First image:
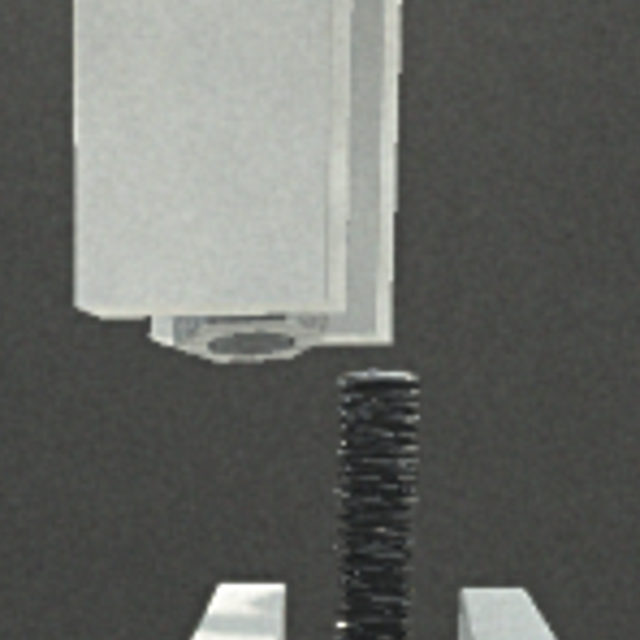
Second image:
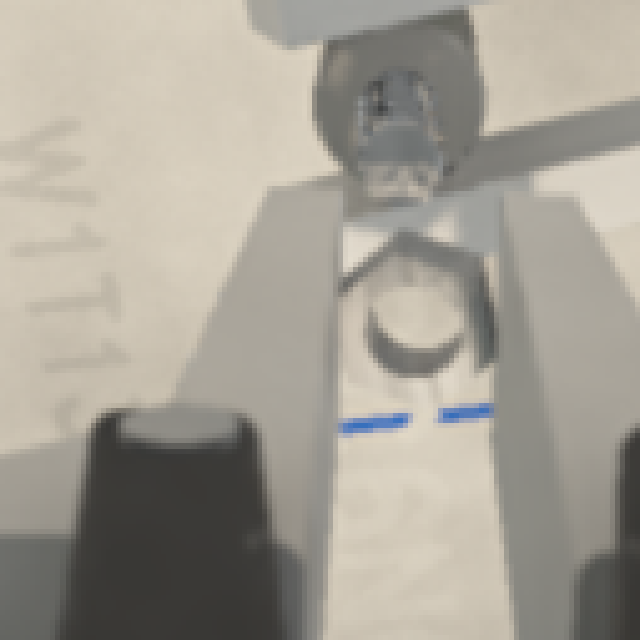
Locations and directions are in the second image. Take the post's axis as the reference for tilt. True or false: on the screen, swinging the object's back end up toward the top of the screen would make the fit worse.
False

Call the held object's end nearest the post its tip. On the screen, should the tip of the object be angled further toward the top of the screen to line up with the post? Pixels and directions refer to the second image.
No

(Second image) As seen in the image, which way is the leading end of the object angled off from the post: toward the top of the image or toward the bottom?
top

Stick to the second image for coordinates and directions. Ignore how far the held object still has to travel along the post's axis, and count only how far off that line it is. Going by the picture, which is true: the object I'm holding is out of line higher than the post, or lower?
lower

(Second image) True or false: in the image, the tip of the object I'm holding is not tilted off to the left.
True

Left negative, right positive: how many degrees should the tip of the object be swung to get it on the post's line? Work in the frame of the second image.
-6°

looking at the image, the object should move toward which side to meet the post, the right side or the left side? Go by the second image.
the left side

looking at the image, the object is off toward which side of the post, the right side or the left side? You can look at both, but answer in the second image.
the right side

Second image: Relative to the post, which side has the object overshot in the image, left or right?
Right
